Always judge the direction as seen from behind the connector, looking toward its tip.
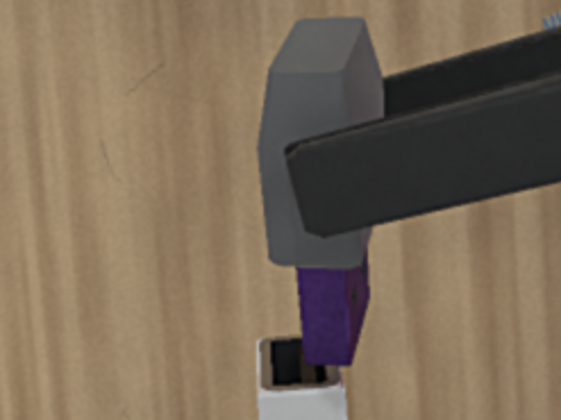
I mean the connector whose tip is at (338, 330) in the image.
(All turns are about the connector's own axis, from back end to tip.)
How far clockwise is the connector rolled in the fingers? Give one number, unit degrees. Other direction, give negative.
13
